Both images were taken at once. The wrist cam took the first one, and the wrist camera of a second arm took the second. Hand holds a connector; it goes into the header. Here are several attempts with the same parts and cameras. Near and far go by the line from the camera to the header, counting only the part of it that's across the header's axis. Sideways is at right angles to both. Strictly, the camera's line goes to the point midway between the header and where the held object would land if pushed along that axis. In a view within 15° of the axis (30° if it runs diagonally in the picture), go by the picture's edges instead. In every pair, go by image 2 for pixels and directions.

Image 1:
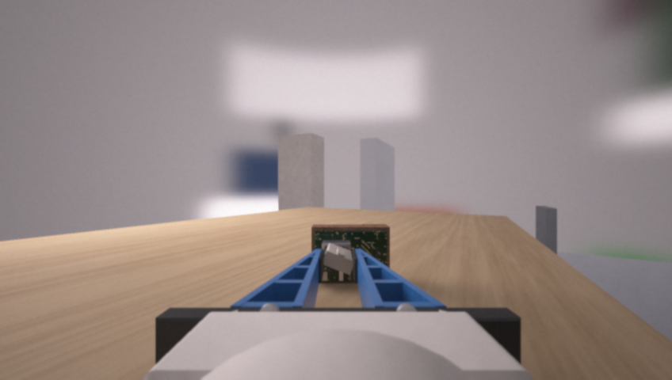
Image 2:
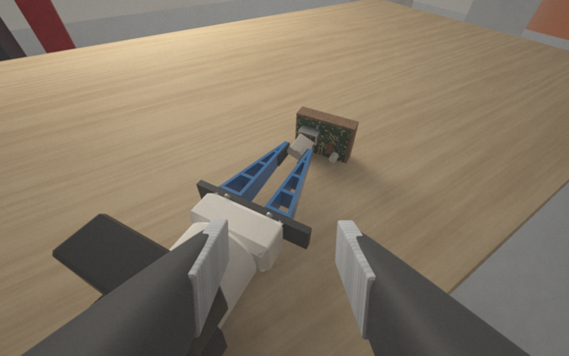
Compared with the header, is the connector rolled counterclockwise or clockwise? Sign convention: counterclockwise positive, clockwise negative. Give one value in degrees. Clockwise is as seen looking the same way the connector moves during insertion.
-21
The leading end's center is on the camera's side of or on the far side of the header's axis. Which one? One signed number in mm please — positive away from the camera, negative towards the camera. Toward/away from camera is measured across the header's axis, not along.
-1.7
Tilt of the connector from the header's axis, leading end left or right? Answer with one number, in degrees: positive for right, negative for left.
+1
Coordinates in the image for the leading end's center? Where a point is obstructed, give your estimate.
(306, 140)
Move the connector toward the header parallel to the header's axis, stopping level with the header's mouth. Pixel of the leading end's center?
(308, 137)

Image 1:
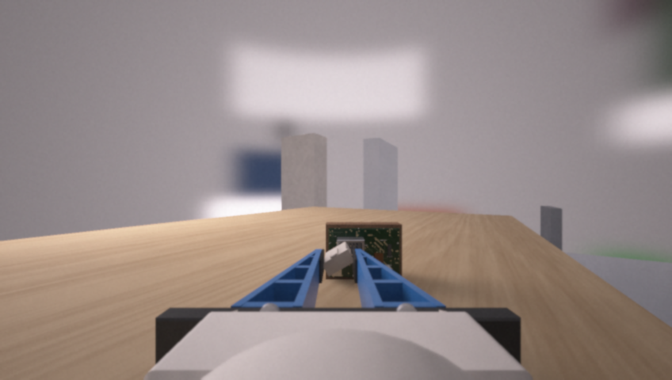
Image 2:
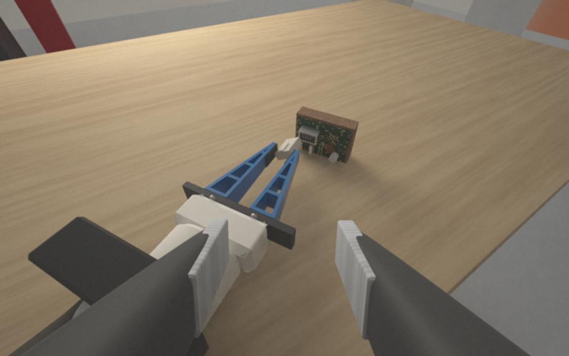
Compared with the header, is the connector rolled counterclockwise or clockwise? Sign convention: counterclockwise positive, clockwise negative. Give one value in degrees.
+30
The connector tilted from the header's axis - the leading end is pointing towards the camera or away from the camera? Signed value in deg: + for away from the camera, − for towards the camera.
0
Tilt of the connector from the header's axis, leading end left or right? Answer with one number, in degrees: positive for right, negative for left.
0
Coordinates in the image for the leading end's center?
(294, 141)
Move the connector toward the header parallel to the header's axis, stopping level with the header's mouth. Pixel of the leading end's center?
(298, 135)

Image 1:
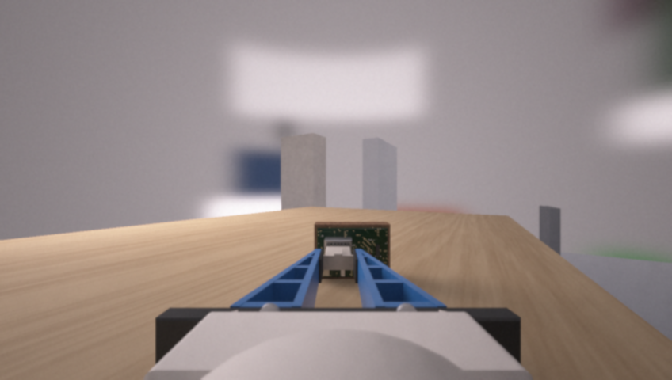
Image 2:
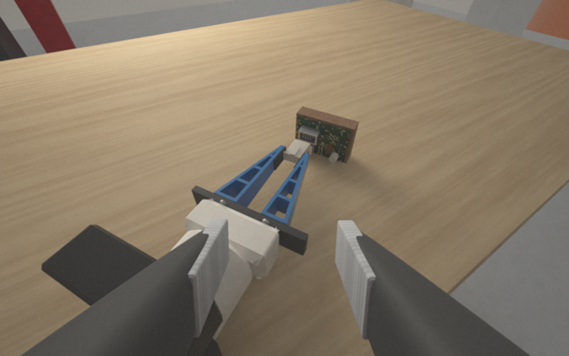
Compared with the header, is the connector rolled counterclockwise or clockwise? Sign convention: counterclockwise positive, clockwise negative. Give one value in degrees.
0
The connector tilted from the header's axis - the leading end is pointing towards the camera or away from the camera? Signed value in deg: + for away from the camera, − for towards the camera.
0
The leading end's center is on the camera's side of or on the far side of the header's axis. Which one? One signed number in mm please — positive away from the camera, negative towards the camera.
0.0
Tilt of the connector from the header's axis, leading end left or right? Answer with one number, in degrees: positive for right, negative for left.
0
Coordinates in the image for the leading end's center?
(302, 144)
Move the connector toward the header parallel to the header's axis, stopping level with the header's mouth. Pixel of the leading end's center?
(307, 138)

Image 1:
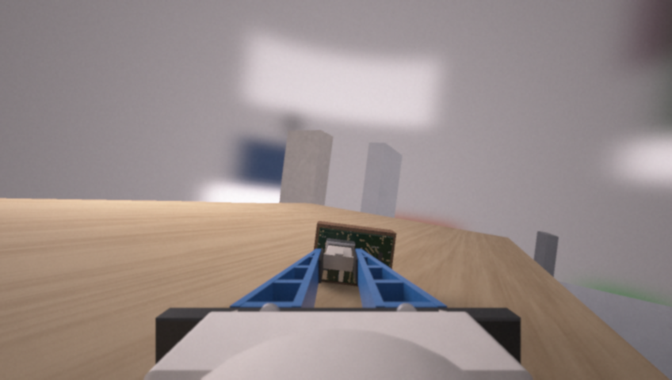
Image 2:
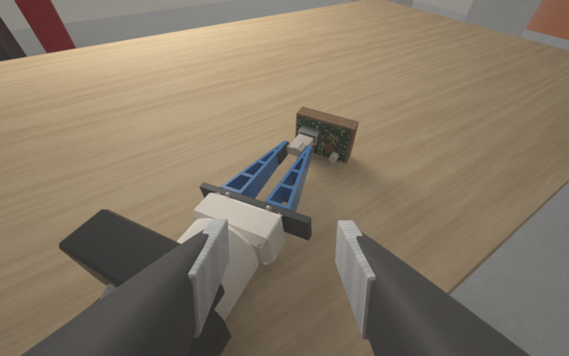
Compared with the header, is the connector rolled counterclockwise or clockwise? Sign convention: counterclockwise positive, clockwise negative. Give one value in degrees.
+1
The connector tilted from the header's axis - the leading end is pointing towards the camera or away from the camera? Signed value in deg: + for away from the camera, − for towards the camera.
-1
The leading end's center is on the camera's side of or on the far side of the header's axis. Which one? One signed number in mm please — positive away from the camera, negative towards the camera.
+0.1
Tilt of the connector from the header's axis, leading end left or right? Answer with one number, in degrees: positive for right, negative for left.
+2
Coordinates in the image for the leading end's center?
(306, 138)
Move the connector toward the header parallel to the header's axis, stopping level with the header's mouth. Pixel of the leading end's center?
(307, 138)

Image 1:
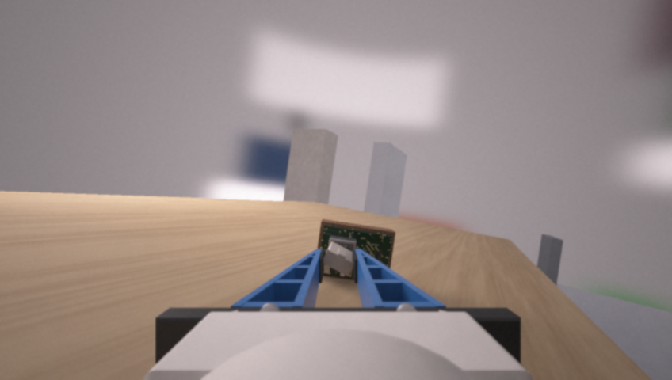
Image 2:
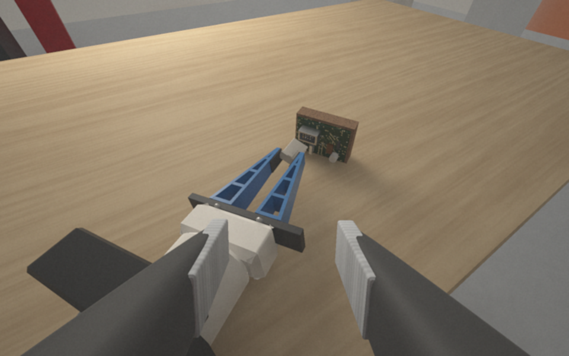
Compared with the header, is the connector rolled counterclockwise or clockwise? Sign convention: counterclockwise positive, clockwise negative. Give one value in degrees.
-19
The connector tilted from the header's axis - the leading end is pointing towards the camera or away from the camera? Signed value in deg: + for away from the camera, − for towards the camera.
-2
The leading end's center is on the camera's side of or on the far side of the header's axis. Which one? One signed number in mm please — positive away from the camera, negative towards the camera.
0.0
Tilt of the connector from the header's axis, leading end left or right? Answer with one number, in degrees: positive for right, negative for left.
+1
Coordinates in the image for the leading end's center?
(299, 144)
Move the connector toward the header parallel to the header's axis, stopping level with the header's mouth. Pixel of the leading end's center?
(305, 136)

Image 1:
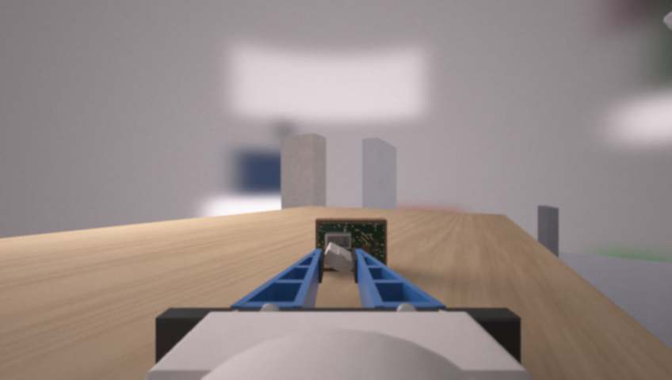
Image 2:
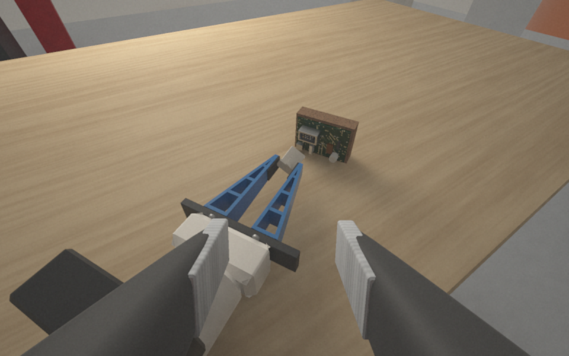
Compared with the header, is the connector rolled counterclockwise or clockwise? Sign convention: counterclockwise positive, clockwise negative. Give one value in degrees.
-27
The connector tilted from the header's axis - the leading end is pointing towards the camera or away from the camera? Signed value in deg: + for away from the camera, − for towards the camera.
0
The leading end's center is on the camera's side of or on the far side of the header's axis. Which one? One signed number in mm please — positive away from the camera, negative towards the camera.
+1.5
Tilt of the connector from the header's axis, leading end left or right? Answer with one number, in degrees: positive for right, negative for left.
0
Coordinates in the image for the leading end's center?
(297, 153)
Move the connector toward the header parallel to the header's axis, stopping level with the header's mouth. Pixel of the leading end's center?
(307, 139)
